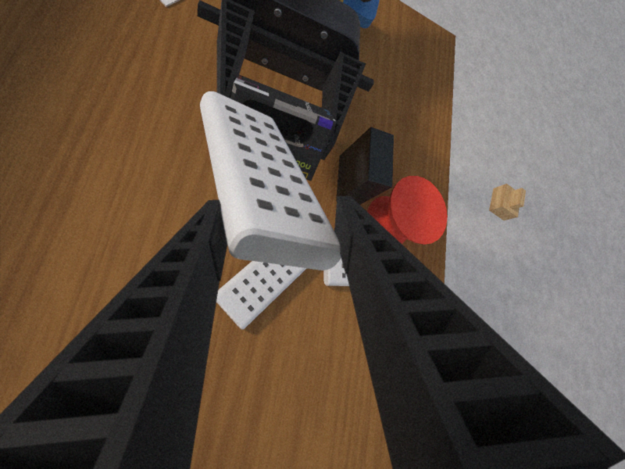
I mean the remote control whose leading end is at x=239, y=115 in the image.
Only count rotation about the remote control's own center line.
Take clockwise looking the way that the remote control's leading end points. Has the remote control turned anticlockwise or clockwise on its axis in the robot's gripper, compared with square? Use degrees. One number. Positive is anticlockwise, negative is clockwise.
-30
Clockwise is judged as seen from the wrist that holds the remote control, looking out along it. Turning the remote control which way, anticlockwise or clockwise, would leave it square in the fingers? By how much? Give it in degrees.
Anticlockwise, 30°
